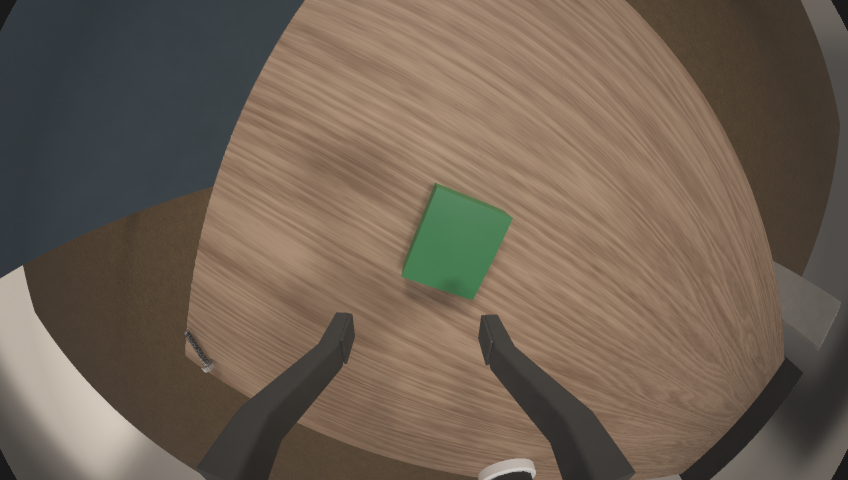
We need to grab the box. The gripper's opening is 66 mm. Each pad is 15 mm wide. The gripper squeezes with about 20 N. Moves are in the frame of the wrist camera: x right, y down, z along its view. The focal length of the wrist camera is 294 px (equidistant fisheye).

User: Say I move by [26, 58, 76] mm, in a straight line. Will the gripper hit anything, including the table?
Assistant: No.

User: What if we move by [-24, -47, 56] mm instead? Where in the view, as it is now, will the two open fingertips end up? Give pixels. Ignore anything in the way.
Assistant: [338, 236] and [431, 237]
